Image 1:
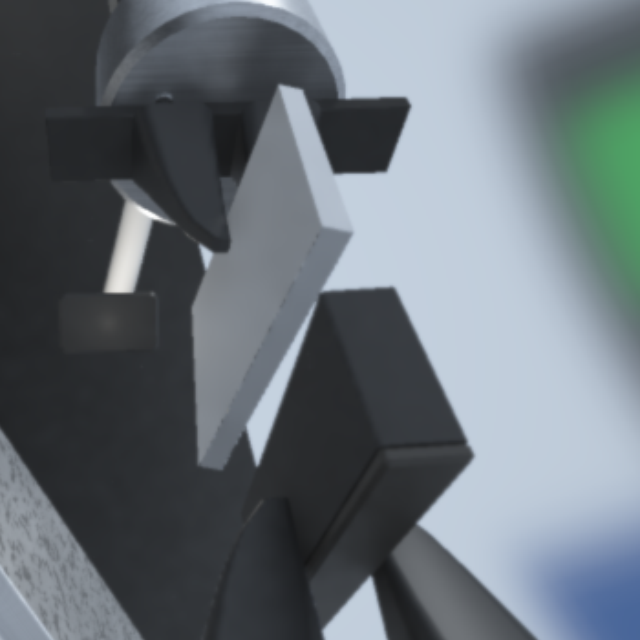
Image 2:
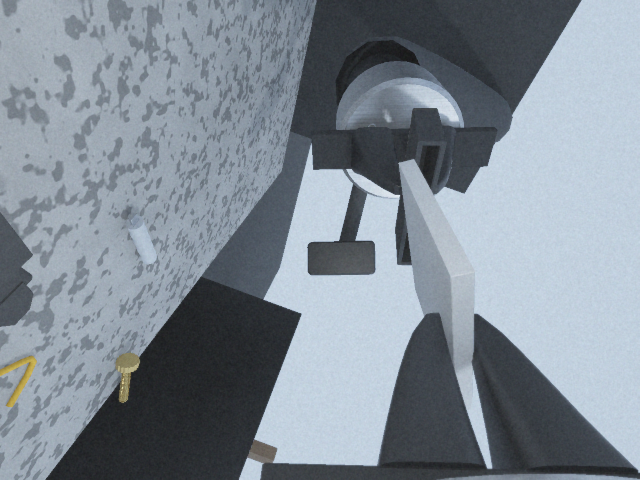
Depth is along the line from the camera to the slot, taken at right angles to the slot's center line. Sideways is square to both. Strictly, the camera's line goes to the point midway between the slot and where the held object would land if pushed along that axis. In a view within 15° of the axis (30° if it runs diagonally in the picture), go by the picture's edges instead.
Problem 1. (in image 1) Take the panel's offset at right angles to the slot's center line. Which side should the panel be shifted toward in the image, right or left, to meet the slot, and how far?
Right, 3.6 mm

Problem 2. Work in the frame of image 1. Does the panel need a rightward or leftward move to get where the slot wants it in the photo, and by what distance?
Rightward, 3.6 mm

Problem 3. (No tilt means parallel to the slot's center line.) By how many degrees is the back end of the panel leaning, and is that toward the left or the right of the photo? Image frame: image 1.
5°, toward the right.

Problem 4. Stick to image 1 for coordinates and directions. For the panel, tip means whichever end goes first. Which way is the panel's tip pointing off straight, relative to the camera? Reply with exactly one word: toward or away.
toward

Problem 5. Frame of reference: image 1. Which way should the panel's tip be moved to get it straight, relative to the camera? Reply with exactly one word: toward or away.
away

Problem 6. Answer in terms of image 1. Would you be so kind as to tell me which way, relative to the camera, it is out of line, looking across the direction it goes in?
Away from the camera

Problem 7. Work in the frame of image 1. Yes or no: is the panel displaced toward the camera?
No
